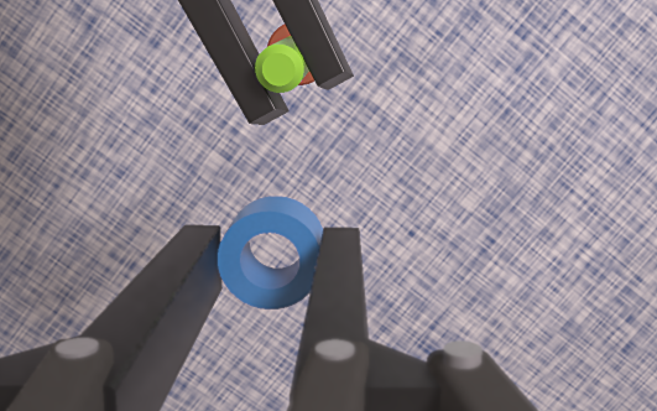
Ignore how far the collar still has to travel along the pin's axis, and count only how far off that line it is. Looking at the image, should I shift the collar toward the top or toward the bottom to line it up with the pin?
Shift it toward the top of the image.
